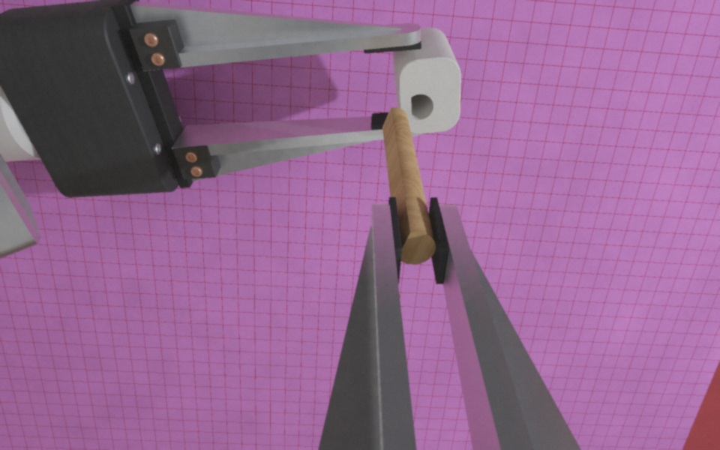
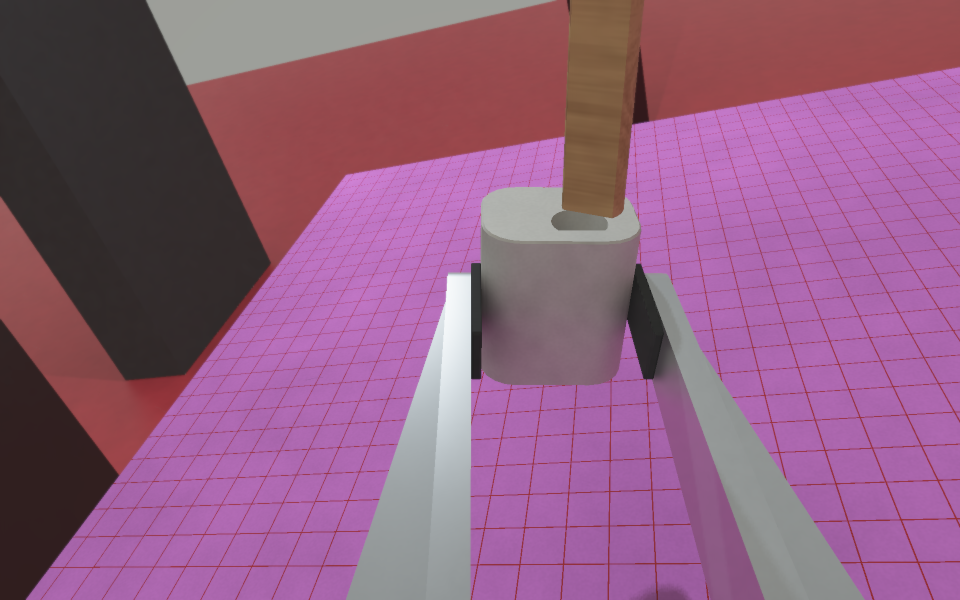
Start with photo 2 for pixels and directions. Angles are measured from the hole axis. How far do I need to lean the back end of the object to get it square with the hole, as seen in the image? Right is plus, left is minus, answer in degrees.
2°
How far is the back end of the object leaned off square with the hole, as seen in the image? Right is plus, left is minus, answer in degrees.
-2°
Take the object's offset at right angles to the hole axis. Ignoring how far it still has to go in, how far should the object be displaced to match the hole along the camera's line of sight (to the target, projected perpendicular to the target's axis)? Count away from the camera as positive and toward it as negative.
+11.1 mm
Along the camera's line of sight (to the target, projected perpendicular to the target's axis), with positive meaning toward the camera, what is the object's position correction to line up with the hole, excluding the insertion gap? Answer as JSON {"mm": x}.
{"mm": -11.1}
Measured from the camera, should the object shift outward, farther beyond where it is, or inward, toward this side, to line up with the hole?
Outward
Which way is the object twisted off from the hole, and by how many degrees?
Clockwise, 26°
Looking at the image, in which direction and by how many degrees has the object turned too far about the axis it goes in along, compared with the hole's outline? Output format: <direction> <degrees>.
clockwise 26
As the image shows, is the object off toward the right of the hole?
Yes
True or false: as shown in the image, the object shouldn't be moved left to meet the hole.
False
